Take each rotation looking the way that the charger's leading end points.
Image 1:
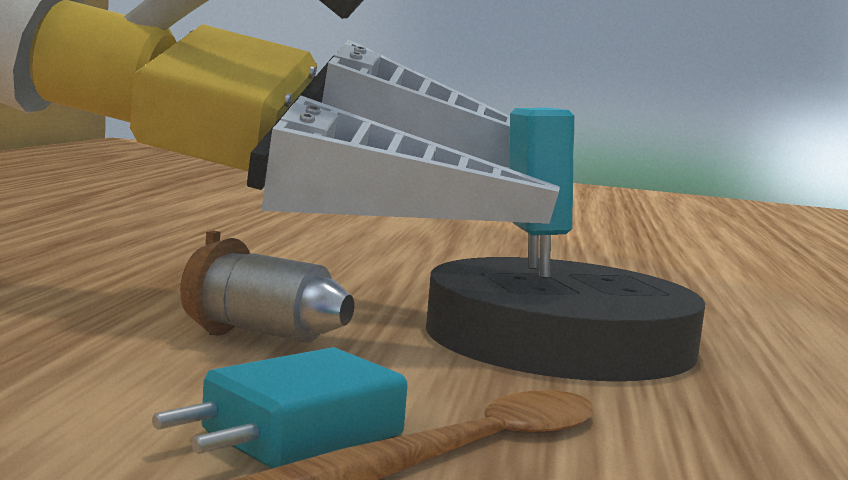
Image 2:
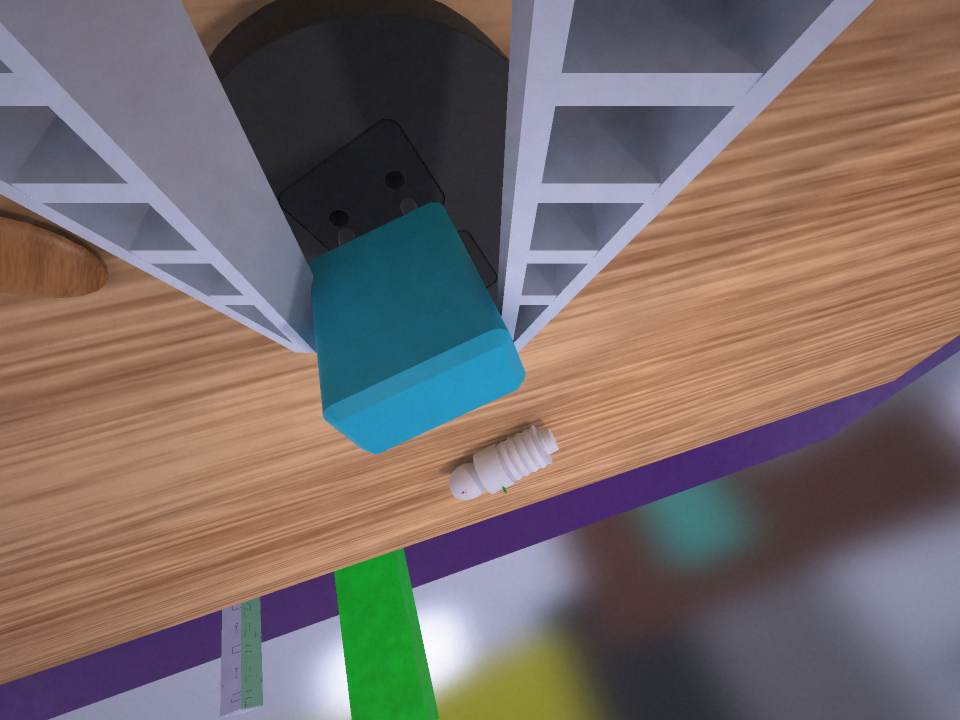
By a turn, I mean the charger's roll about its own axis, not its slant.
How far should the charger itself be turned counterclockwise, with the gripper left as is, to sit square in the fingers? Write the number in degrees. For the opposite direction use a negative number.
-18
